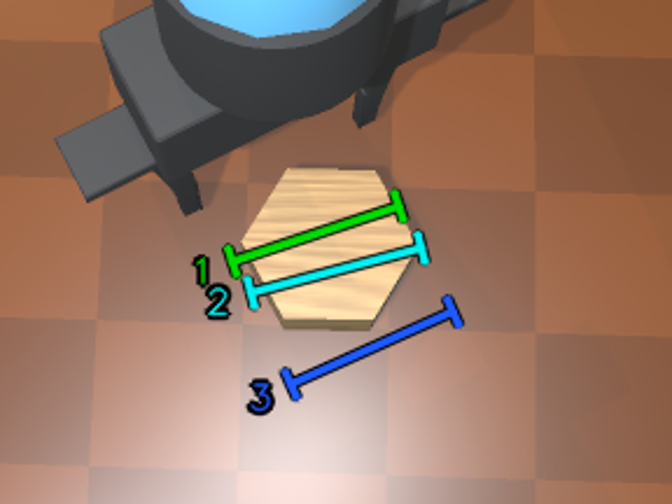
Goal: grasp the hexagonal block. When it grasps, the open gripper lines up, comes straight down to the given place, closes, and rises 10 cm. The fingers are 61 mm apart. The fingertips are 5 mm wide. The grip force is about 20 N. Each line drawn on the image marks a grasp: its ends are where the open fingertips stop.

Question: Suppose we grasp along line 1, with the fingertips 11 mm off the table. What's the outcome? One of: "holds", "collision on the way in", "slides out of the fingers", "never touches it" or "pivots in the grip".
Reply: holds
